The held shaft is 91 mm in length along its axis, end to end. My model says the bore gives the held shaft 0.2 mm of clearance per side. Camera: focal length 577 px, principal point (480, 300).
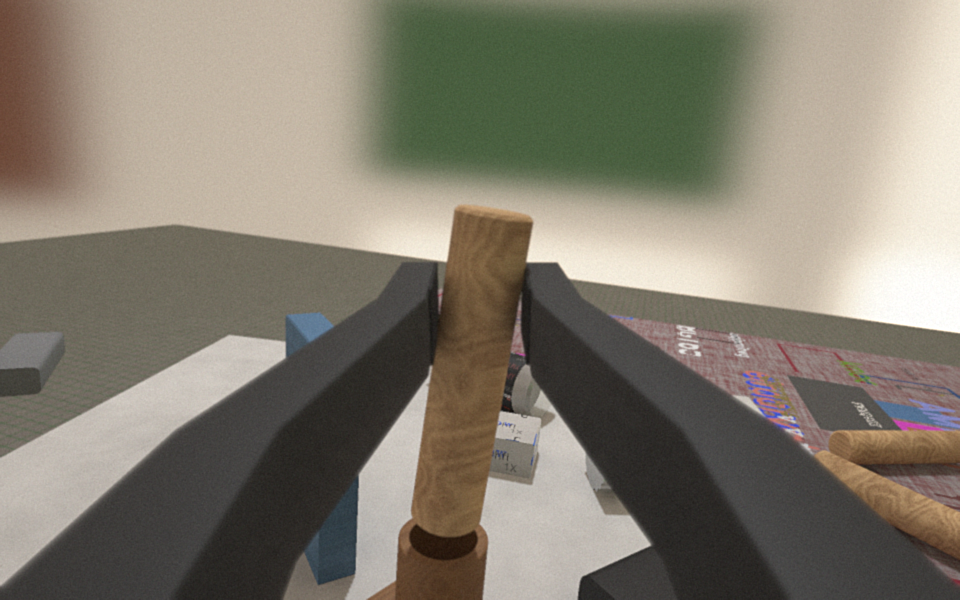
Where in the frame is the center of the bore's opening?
(443, 536)

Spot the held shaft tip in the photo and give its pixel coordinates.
(445, 516)

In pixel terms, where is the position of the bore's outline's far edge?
(445, 516)

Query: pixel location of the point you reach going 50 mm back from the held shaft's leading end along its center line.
(470, 358)

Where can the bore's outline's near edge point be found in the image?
(441, 560)

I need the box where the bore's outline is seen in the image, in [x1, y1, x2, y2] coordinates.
[409, 516, 477, 560]

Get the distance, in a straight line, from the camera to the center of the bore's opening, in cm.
19.3 cm

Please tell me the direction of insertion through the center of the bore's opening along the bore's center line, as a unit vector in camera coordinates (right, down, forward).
[-0.08, 0.97, 0.24]

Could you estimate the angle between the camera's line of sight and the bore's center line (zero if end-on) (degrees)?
53.7°

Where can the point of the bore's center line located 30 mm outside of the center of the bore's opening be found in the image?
(450, 448)

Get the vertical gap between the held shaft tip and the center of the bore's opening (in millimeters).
10.2 mm

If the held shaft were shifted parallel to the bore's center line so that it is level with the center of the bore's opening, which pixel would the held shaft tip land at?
(443, 546)

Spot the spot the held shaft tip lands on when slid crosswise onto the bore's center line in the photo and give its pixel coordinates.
(445, 507)

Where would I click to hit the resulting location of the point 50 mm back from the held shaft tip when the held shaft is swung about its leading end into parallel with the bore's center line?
(457, 357)

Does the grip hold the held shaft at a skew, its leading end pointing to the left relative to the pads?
Yes

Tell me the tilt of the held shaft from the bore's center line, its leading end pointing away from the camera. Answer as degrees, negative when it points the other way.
-0.4

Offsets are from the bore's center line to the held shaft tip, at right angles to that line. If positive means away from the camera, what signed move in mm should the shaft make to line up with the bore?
+4.5 mm

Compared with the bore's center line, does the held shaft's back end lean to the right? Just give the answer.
Yes

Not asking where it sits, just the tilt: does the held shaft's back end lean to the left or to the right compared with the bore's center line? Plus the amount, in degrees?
Right, 4.2°
